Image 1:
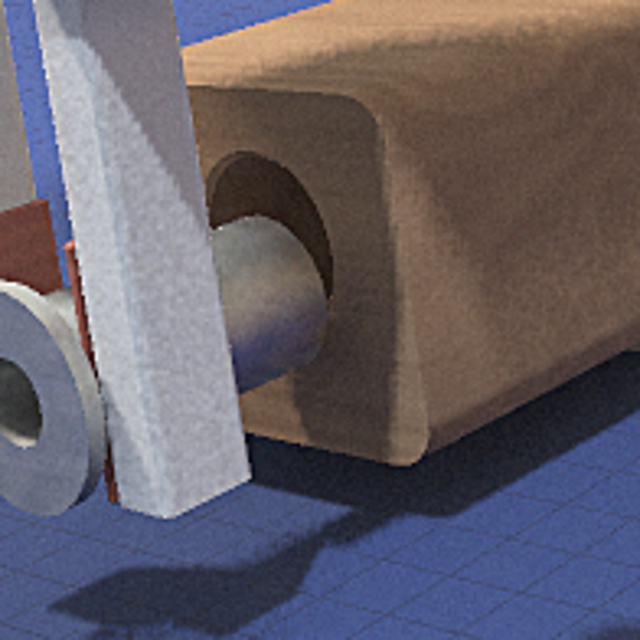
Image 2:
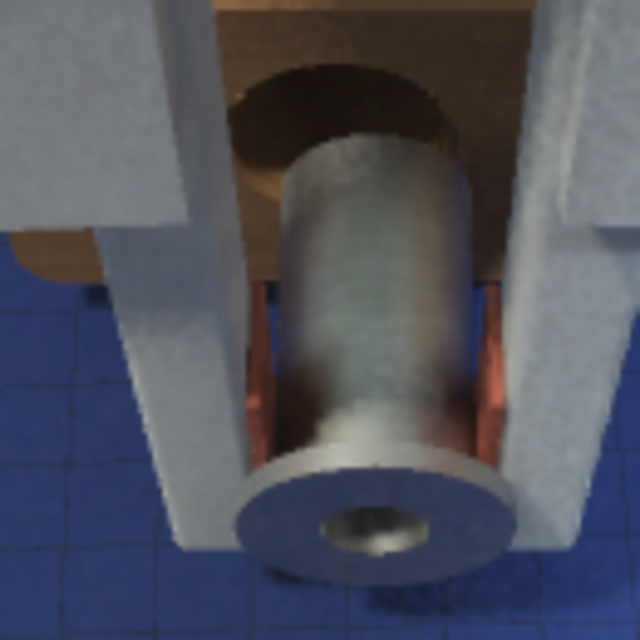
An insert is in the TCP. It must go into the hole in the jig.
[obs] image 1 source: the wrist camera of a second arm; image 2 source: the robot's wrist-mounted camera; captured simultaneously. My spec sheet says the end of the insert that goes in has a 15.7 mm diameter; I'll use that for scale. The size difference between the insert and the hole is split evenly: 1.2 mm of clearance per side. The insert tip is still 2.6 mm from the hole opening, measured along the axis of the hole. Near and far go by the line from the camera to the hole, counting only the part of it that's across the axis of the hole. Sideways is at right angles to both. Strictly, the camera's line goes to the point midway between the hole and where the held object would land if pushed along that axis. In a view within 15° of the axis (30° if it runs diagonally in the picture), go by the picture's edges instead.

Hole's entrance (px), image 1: [264, 245]
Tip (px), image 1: [272, 292]
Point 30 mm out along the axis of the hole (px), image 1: [22, 343]
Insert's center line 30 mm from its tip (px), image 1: [27, 396]
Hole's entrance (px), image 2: [337, 141]
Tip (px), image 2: [375, 192]
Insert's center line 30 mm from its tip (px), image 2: [375, 512]
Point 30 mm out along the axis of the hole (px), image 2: [333, 459]
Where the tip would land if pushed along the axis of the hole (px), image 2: [374, 168]
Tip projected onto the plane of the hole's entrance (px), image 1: [291, 284]
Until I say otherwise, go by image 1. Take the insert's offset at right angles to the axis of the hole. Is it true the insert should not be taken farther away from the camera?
No
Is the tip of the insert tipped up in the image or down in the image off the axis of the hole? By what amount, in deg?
0°
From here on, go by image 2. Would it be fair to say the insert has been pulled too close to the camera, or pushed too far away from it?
pushed
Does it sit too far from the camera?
Yes.
